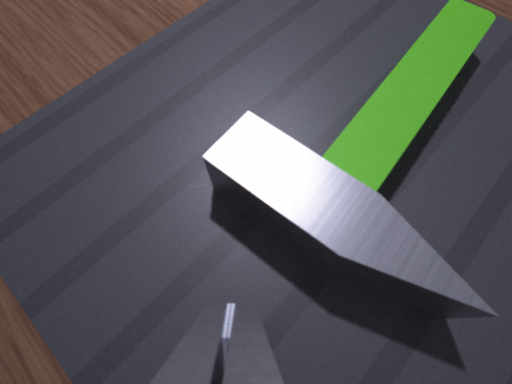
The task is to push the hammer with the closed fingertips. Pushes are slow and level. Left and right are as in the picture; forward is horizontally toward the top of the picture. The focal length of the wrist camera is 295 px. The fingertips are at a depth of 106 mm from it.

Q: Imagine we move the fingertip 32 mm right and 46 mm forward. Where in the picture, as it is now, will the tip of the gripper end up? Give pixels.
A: (311, 201)

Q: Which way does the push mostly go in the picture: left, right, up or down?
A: up

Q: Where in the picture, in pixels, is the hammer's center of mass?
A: (320, 198)

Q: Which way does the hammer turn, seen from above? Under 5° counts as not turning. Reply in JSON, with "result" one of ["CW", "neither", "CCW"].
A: {"result": "neither"}

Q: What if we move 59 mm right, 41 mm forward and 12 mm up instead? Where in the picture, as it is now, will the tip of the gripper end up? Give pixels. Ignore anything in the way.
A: (388, 201)

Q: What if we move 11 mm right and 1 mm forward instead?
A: (262, 317)

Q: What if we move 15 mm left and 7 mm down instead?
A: (195, 321)
